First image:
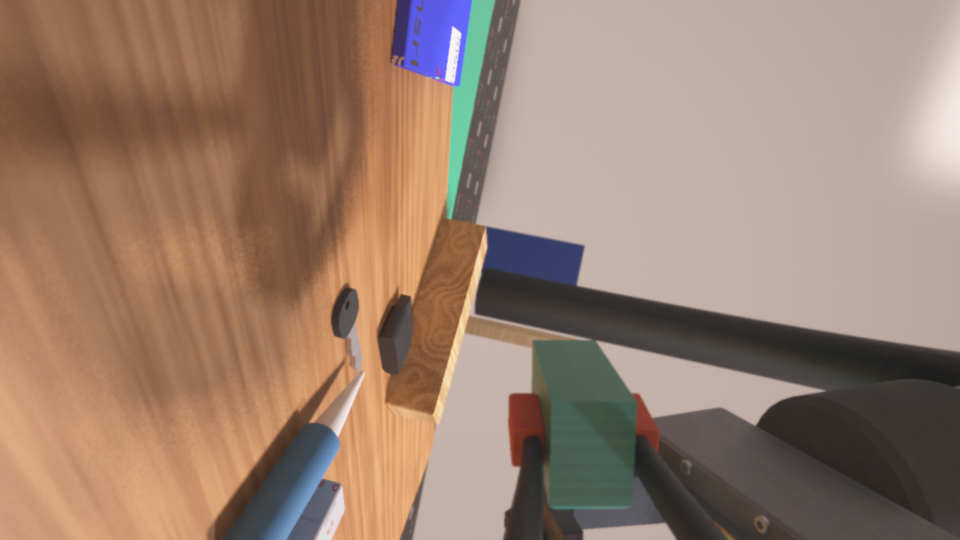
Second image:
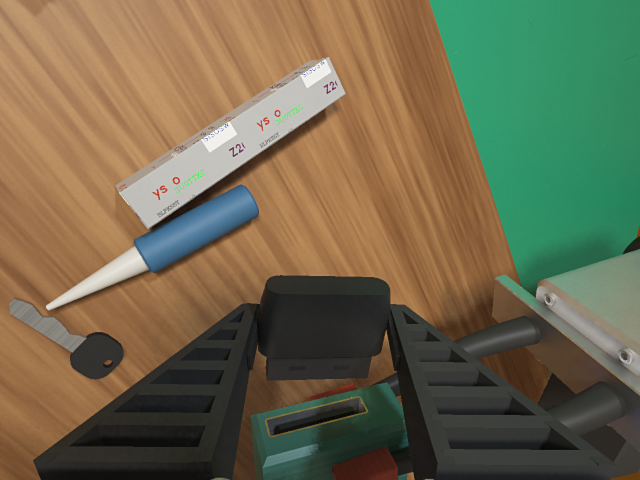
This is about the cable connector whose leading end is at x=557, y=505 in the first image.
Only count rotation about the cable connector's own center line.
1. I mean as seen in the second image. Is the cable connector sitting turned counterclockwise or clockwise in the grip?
counterclockwise
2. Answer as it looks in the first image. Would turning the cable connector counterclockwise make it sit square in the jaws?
yes
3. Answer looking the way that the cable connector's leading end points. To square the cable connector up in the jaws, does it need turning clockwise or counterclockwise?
clockwise
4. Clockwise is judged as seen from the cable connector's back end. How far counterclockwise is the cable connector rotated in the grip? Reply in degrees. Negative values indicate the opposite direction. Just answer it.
9
